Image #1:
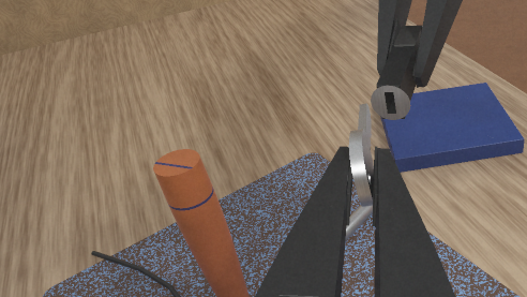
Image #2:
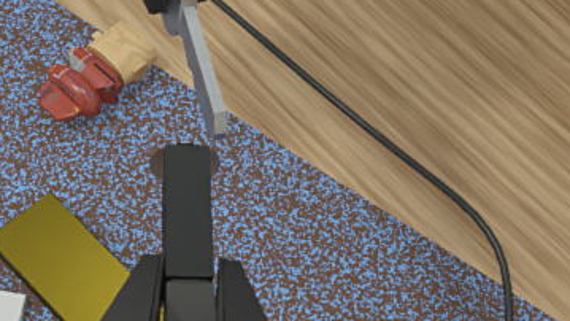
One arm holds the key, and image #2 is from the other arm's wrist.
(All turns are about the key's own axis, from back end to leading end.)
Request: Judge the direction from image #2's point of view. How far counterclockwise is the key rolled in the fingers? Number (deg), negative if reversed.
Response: -14
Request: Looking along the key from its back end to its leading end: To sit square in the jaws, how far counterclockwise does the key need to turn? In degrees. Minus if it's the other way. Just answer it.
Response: -14
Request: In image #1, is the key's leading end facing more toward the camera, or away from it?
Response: away
